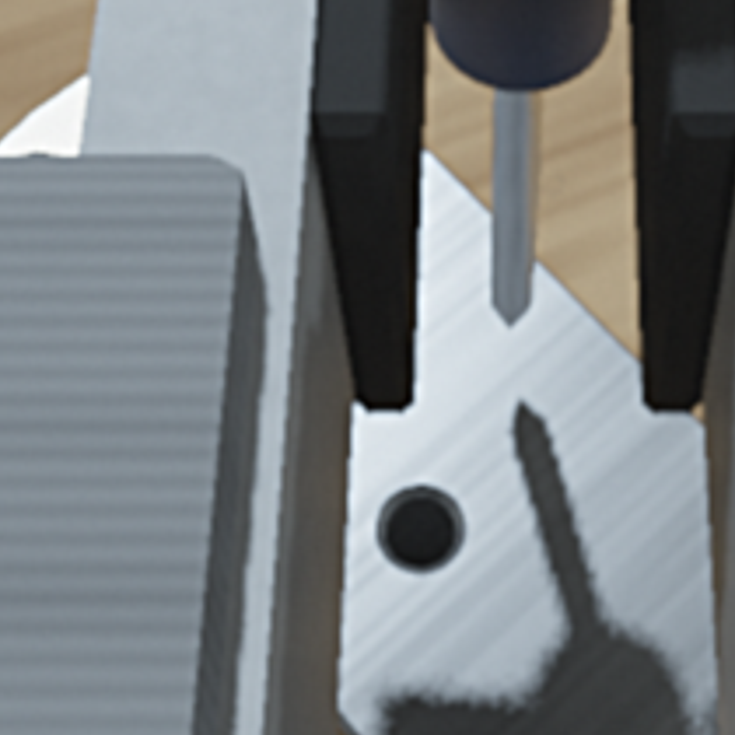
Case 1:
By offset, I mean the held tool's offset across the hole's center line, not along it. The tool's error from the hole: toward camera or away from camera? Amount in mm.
Away from camera, 9.8 mm.
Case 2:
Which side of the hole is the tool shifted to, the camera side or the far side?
The far side, 9.8 mm.
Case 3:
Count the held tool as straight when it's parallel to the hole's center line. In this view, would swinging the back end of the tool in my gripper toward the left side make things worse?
Yes
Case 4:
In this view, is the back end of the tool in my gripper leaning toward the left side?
Yes
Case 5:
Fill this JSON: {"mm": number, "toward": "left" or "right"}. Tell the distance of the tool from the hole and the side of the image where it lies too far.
{"mm": 3.6, "toward": "right"}
